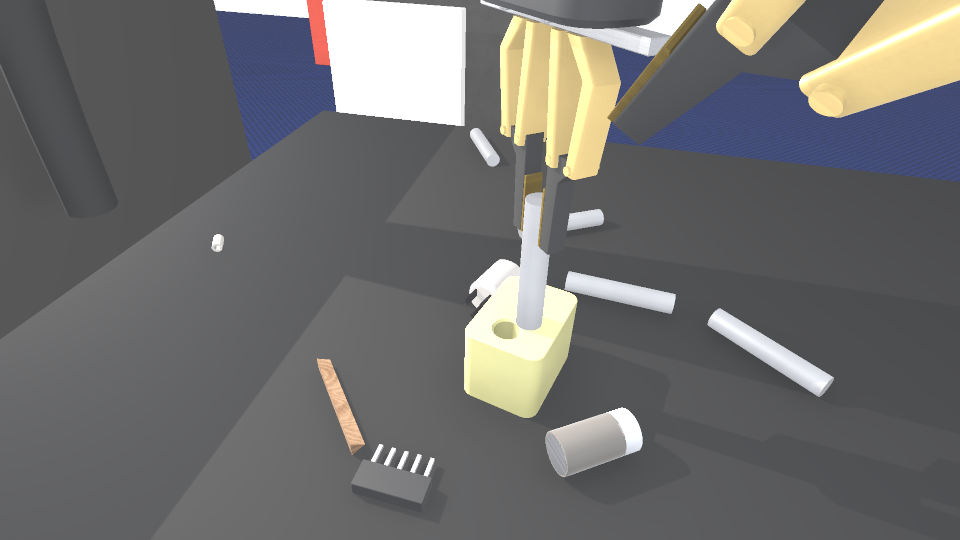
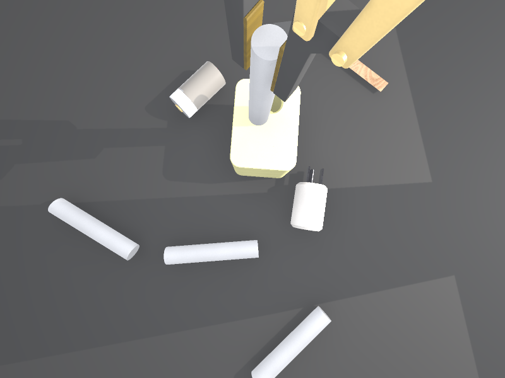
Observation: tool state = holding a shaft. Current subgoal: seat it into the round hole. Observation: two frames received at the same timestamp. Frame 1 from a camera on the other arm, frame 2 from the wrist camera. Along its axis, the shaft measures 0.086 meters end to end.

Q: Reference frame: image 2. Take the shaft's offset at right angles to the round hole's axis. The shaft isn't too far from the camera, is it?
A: No, it isn't.
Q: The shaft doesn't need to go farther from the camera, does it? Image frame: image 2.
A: Yes, it does.
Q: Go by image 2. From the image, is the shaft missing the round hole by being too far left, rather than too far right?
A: Yes
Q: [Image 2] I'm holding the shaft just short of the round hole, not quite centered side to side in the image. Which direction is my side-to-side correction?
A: Rightward.
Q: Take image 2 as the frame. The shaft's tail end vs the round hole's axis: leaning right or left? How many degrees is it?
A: Right, 1°
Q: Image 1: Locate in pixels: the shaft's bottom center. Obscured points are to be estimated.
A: (528, 322)
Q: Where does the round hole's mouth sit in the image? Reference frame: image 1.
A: (507, 328)
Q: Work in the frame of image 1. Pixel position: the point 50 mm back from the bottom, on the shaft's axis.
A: (535, 255)
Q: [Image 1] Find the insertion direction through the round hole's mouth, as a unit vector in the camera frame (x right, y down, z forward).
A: [-0.03, 0.81, 0.58]
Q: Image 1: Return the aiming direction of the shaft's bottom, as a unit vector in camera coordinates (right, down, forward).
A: [-0.02, 0.82, 0.57]
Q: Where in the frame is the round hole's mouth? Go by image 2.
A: (271, 102)
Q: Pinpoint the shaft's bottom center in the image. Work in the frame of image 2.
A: (258, 115)
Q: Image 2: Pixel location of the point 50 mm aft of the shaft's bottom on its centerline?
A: (263, 84)
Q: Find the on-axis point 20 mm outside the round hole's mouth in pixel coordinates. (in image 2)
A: (273, 90)
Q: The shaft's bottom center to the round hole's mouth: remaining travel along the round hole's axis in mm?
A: 0.3 mm
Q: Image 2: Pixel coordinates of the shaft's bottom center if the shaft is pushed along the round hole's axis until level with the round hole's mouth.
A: (258, 115)
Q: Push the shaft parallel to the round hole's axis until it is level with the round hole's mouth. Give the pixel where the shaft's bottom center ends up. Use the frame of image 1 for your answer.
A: (528, 322)
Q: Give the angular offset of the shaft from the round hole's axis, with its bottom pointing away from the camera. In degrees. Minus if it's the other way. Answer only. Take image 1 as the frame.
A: -1
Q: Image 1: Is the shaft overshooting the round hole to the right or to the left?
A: right
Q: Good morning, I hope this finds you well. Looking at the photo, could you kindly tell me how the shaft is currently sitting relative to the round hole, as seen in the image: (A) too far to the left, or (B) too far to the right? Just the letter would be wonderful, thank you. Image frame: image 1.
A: B
